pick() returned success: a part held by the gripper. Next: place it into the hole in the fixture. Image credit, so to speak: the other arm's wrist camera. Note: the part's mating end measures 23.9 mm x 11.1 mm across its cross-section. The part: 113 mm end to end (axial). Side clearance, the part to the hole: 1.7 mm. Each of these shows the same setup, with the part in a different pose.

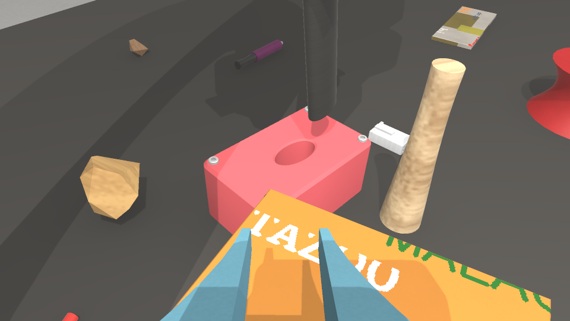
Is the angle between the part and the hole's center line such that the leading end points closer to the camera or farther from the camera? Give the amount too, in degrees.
farther, 7 degrees
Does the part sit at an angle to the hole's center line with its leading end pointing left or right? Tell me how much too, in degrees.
right, 6 degrees
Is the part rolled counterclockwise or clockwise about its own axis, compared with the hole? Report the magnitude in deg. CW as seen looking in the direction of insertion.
counterclockwise, 13 degrees
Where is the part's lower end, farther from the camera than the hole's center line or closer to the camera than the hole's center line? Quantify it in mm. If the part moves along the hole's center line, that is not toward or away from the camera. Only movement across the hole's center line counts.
farther, 12.1 mm
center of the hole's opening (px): [295, 151]
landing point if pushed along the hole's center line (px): [318, 140]
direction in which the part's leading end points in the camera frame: [0.08, 0.69, 0.72]

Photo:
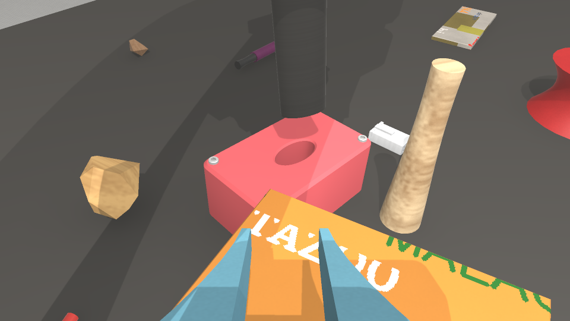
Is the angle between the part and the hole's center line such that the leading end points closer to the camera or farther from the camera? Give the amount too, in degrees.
farther, 5 degrees
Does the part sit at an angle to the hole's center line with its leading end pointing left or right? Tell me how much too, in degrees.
right, 5 degrees
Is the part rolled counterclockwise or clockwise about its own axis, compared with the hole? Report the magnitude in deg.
clockwise, 30 degrees
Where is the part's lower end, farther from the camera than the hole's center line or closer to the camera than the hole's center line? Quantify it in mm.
farther, 5.2 mm
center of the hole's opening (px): [295, 151]
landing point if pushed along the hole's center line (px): [300, 145]
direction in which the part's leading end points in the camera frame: [0.06, 0.71, 0.70]

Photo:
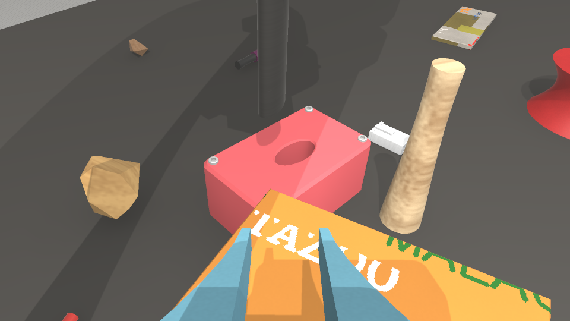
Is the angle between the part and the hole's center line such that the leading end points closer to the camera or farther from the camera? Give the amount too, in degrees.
farther, 1 degree
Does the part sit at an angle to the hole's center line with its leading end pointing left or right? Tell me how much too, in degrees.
0 degrees
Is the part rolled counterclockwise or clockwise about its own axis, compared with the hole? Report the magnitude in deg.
counterclockwise, 26 degrees
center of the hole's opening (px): [295, 151]
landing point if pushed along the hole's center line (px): [271, 150]
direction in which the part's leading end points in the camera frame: [-0.03, 0.76, 0.65]

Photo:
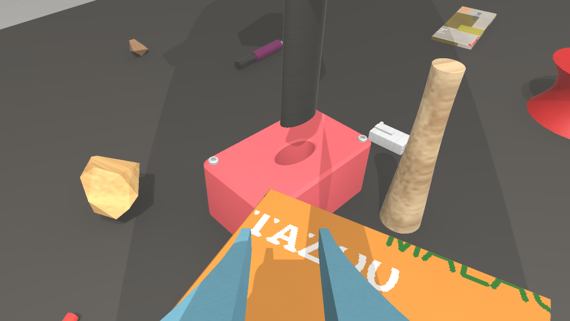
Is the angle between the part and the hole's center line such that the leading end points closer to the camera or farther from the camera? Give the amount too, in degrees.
0 degrees
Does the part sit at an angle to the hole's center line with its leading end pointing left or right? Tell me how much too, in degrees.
0 degrees
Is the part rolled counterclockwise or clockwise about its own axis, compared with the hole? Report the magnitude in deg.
0 degrees
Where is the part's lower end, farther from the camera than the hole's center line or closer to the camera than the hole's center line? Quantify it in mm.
farther, 1.4 mm
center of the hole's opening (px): [295, 151]
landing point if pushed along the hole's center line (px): [296, 149]
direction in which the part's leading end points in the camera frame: [-0.04, 0.77, 0.64]

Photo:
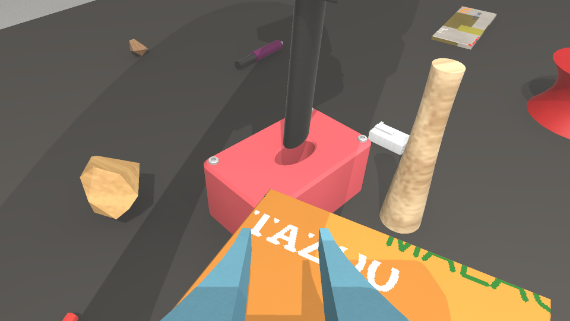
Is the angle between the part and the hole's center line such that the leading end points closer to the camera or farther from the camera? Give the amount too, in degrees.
farther, 2 degrees
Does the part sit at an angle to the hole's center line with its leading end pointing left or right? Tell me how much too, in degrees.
left, 2 degrees
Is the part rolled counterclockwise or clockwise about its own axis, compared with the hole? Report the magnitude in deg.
counterclockwise, 20 degrees
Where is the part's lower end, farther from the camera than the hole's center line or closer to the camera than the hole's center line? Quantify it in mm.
farther, 2.3 mm
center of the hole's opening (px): [295, 151]
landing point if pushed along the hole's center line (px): [295, 148]
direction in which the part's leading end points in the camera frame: [-0.07, 0.75, 0.66]

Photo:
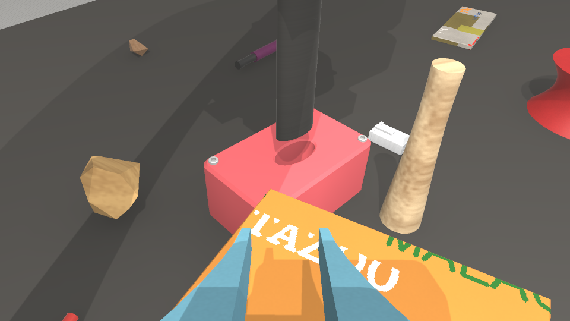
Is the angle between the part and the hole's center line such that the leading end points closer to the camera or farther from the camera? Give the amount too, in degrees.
0 degrees
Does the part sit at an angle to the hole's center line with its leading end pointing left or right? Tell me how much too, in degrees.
right, 1 degree
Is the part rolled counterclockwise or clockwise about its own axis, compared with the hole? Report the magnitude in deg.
clockwise, 3 degrees
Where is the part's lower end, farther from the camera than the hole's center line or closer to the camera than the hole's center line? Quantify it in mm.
farther, 0.2 mm
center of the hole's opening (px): [295, 151]
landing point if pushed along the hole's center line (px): [293, 150]
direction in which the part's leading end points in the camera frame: [-0.02, 0.77, 0.64]

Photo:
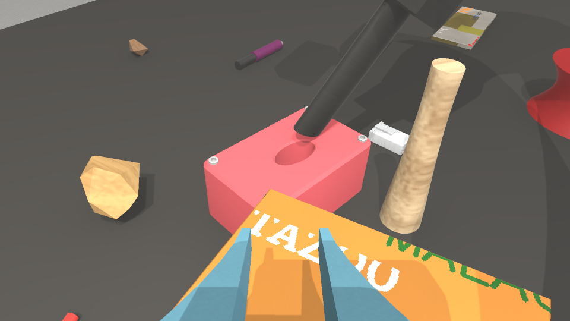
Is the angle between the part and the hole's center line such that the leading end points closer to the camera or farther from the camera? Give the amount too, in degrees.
closer, 10 degrees
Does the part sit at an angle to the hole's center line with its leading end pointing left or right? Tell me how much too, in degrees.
left, 29 degrees
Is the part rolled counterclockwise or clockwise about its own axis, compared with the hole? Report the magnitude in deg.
clockwise, 1 degree
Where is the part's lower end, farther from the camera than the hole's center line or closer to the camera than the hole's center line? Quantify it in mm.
farther, 12.5 mm
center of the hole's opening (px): [295, 151]
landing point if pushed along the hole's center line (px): [306, 138]
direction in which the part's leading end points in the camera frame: [-0.53, 0.72, 0.45]
